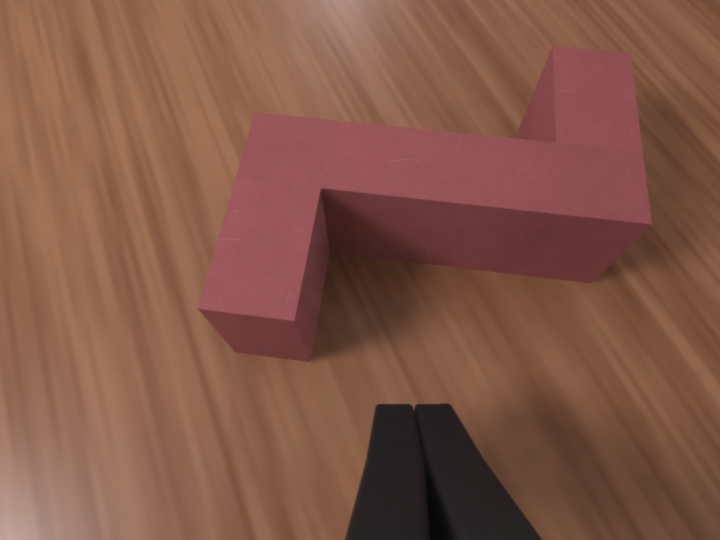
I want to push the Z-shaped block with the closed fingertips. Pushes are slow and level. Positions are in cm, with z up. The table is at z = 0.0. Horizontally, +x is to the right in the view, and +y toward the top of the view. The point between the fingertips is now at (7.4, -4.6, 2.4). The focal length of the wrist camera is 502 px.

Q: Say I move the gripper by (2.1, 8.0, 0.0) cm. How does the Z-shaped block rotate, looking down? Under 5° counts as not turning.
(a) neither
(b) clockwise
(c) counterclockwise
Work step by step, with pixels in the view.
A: The push goes from (413, 454) to (478, 139).
In the view, it goes mostly up.
The center of mass is at (432, 202). Projected to the push's height, it's at (435, 188).
The push's line passes right of the center of mass.
Pushing up, right of the center of mass, turns it counterclockwise.
Answer: c
